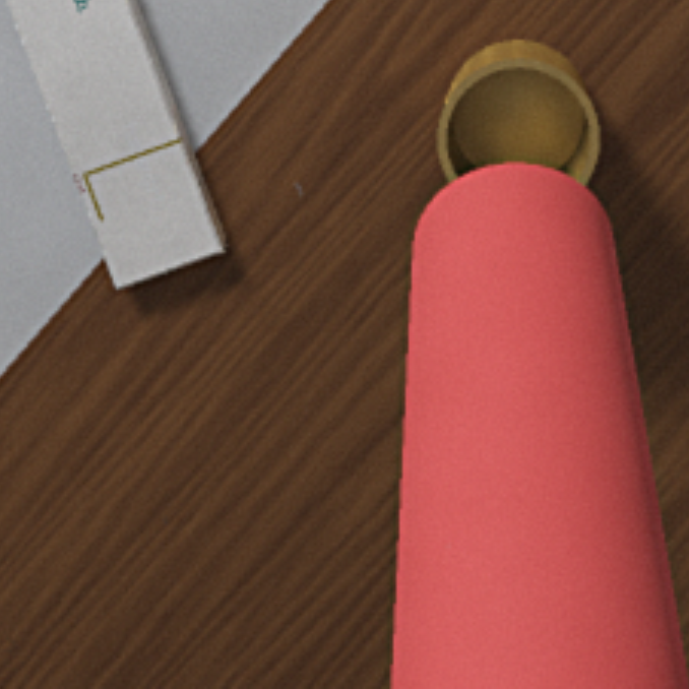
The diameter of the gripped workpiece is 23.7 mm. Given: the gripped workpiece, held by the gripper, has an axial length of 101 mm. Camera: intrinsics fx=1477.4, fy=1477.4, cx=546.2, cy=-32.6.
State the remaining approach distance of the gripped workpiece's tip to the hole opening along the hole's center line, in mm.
Can't tell exactly from nearly end-on: probably 69 to 96 mm. A side view would help.
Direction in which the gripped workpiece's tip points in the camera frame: [-0.05, -0.40, 0.92]
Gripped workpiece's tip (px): (513, 250)
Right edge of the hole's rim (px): (590, 139)
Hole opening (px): (518, 139)
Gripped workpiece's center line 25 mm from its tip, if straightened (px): (513, 308)

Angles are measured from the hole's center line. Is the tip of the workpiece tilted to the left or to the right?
The tip is tilted to the left.

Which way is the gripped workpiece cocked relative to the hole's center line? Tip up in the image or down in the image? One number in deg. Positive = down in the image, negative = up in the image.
-21
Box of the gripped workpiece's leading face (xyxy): [413, 163, 612, 332]

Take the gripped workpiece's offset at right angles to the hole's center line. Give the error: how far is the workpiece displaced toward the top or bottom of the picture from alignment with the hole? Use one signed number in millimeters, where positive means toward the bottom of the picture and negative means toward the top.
-1 mm
